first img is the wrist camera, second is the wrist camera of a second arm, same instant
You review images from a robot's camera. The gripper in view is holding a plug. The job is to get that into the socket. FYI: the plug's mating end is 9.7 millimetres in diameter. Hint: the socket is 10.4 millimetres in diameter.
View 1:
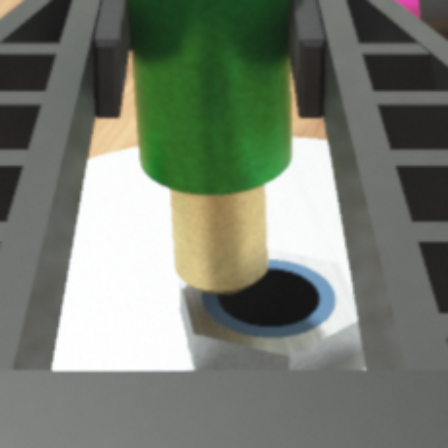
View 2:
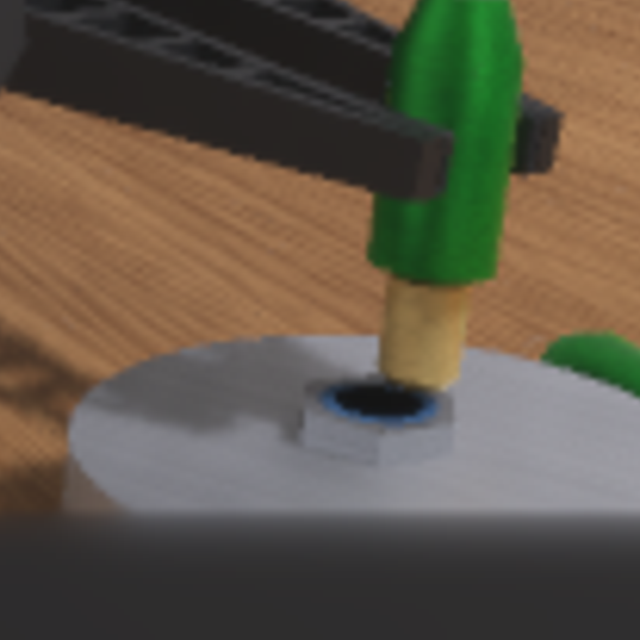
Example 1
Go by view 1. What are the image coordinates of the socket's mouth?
[268, 296]
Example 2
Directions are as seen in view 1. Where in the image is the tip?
[221, 274]
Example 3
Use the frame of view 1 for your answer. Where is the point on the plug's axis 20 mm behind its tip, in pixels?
[213, 100]
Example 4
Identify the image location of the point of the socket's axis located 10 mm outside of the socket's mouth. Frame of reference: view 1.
[270, 211]
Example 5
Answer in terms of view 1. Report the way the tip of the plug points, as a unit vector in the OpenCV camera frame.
[0.04, 0.93, 0.37]
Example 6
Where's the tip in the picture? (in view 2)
[416, 383]
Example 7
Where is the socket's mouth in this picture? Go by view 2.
[379, 402]
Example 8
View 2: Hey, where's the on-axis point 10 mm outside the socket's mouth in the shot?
[388, 317]
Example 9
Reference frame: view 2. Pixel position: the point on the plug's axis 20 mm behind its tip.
[438, 213]
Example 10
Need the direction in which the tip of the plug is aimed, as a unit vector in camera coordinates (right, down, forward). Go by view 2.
[-0.13, 0.99, 0.07]
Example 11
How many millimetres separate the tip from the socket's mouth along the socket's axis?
1.6 mm
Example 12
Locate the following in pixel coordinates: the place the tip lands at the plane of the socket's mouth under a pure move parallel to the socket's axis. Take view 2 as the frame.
[414, 396]
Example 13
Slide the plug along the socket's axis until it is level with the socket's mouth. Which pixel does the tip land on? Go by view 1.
[221, 288]
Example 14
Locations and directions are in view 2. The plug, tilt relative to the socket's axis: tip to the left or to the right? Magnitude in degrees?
1° left
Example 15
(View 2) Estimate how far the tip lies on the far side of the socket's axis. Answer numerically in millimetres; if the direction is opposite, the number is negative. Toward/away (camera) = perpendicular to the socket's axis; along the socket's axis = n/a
3.0
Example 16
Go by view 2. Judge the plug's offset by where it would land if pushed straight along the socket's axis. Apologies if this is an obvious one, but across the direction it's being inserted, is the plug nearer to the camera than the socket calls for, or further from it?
further
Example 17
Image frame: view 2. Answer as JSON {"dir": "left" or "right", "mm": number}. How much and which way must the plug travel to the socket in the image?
{"dir": "left", "mm": 4.0}
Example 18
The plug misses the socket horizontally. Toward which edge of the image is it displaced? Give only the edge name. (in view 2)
right
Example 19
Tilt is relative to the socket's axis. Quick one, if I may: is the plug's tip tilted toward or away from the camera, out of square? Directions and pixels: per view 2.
Toward
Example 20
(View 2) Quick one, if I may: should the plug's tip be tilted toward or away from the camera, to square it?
Away
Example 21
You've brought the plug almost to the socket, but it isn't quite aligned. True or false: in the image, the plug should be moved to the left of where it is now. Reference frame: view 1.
False
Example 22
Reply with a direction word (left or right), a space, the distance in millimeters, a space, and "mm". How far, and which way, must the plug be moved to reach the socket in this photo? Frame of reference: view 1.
right 4.8 mm
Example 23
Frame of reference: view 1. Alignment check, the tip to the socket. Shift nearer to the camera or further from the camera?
Nearer
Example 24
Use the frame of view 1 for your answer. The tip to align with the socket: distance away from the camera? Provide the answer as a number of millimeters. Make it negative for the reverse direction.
-1.3
